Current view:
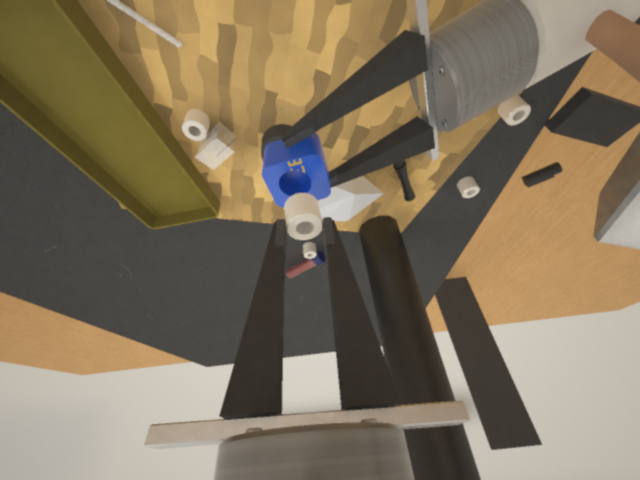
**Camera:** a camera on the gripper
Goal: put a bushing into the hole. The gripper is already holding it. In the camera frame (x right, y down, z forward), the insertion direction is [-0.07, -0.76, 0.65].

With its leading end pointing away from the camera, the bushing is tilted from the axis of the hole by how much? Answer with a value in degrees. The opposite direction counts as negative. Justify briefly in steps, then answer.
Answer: If it were straight, the bushing would be seen about 42° from end-on
It's seen about 40° from end-on
Its tail end leans 42 - 40 = 2° towards the camera, so its leading end points away from the camera
Final answer: 2

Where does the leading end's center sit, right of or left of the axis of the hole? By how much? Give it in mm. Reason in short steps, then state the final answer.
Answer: Leading end at (301, 206), hole at (295, 184)
Gap along the axis ≈ 17.1 mm
Pushed straight in, it lands at (301, 189)
Its miss has a component of 5.6 px right
Scale that way ≈ 1.52 px/mm
Offset = 5.6 / 1.52 = 3.7 mm
Final answer: 3.7 mm right

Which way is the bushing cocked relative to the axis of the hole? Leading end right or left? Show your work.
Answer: Leading end at (301, 206)
10 mm back along its center line: (303, 217)
If it were straight, that would be at (301, 217)
The difference has a component of 1.4 px right
At about 1.67 px/mm, that's 1.4 / 1.67 = 0.8 mm
Its tail end leans asin(0.8 / 10) = 5° that way, so its leading end points left
Final answer: left

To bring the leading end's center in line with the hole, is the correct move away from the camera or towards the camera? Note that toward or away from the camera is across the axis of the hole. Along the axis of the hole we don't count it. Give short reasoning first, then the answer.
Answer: Leading end at (301, 206), hole at (295, 184)
Gap along the axis ≈ 17.1 mm
Pushed straight in, it lands at (301, 189)
Its miss has a component of 5.3 px away from the camera
Scale that way ≈ 1.22 px/mm
Offset = 5.3 / 1.22 = 4.3 mm
Final answer: towards
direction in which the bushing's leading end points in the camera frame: [-0.15, -0.73, 0.67]
